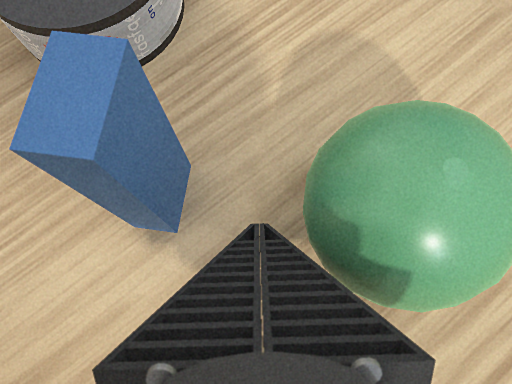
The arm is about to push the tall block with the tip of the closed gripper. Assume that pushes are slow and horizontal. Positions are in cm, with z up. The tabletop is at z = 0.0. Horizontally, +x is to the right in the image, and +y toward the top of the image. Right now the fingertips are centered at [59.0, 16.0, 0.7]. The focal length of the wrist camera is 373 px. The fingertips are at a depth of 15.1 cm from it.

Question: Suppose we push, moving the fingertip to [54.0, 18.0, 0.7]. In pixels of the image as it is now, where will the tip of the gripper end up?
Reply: [141, 189]

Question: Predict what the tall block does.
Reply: It slides, and turns clockwise by about 60° (seen from above).
